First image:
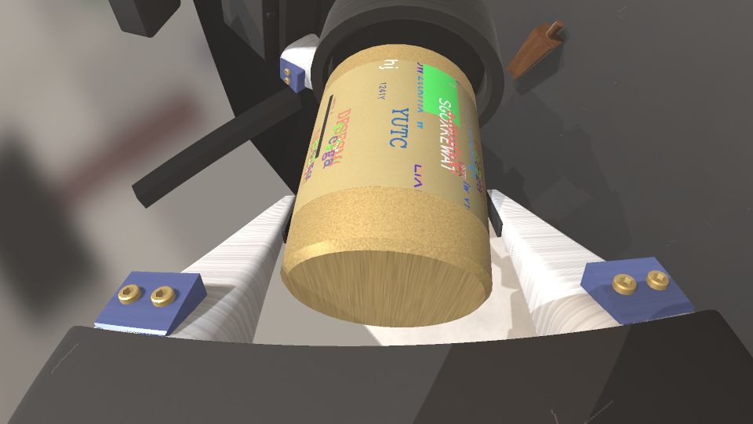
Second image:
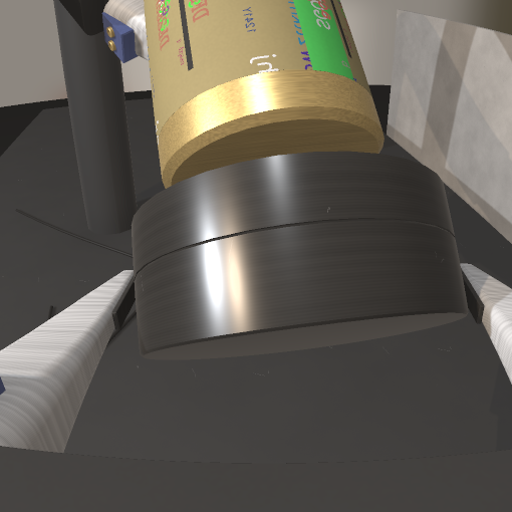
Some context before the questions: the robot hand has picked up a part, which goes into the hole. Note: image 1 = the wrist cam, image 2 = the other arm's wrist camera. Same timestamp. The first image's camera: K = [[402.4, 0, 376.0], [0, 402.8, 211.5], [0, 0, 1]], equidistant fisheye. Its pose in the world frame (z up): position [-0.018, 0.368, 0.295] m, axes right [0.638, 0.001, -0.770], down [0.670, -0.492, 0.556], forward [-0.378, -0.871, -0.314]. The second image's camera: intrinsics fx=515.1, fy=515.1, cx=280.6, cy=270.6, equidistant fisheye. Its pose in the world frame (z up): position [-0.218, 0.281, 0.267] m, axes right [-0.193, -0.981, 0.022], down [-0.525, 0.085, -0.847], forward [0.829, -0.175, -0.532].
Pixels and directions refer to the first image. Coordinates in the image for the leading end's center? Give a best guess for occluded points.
(399, 104)

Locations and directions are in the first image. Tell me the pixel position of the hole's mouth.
(406, 88)

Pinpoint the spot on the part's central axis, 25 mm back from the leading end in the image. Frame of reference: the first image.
(395, 152)

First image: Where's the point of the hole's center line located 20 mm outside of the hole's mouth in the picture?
(403, 124)

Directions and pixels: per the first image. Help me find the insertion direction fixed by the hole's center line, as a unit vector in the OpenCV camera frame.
[0.10, -0.87, 0.49]

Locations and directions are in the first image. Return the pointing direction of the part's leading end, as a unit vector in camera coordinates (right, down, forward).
[0.08, -0.83, 0.55]

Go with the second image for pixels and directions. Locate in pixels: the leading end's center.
(276, 172)

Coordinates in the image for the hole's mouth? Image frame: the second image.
(289, 219)

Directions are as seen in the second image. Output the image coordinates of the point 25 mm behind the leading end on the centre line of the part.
(258, 91)

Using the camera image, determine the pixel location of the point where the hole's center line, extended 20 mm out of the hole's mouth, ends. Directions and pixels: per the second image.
(280, 148)

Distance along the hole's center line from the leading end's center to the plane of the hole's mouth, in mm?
12.0 mm

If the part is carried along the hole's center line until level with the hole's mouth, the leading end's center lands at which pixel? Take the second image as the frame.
(281, 216)

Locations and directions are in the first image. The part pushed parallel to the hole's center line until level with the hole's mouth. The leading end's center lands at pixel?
(401, 84)

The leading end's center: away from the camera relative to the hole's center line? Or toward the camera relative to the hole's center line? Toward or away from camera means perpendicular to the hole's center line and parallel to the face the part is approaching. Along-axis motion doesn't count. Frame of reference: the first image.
Toward

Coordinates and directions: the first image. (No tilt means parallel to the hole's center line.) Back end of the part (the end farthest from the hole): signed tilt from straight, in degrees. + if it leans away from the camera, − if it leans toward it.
-4°

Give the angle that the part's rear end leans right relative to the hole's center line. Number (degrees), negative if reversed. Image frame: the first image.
1
